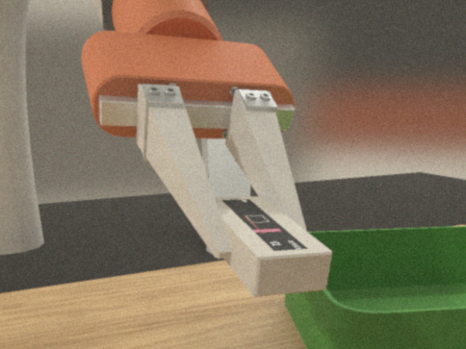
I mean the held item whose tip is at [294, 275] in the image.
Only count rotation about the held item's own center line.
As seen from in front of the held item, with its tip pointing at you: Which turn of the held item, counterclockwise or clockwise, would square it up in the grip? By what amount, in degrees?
0 deg
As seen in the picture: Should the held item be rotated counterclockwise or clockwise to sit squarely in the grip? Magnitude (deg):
0 deg
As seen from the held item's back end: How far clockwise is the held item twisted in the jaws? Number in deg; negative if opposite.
0
